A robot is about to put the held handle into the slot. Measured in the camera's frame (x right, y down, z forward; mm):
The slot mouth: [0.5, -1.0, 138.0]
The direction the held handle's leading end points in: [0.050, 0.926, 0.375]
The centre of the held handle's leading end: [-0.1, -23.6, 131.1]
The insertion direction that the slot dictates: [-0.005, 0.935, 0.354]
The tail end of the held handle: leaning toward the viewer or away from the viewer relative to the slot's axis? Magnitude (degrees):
Toward, 1°
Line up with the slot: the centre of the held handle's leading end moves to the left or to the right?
Right
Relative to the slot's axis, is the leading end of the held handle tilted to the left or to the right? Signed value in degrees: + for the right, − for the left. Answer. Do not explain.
3
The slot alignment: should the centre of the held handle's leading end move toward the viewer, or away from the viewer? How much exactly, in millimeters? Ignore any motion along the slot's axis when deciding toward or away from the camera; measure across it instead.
Toward, 1.5 mm
